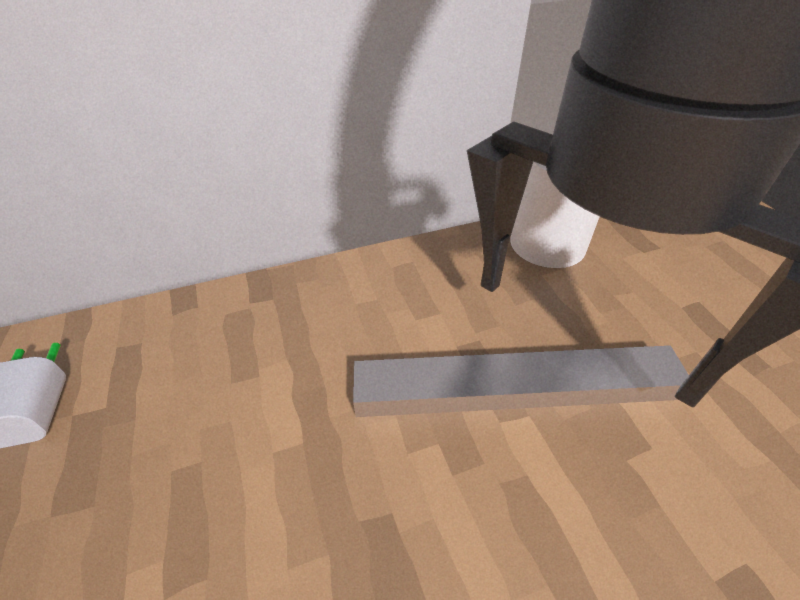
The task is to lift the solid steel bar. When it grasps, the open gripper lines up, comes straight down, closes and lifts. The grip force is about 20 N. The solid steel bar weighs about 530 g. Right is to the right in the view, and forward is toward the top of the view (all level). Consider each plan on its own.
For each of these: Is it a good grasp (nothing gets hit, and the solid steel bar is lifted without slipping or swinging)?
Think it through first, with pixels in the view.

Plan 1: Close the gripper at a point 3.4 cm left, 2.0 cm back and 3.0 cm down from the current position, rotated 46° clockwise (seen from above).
Open fingertips: (494, 328) and (529, 495)
Their height above the table: 0.3 cm
Way in: clear.
The fingers overlap it by 1.2 cm from their tips.
Width at the pads: 2.6 cm
Once gripped, the pads press on it head-on.
Weight: about 530 g
Center of mass: (517, 380), 0.5 cm horizontally from the middle of where it's gripped
The pads can hold that.
Answer: Yes

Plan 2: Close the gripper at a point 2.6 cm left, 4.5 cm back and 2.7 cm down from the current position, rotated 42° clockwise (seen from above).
Open fingertips: (508, 357) and (570, 552)
Their height above the table: 0.6 cm
Way in: clear.
The fingers overlap it by 0.8 cm from their tips.
Width at the pads: 2.5 cm
Once gripped, the pads press on it head-on.
Weight: about 530 g
Center of mass: (517, 380), 0.1 cm horizontally from the middle of where it's gripped
The pads can hold that.
Answer: Yes
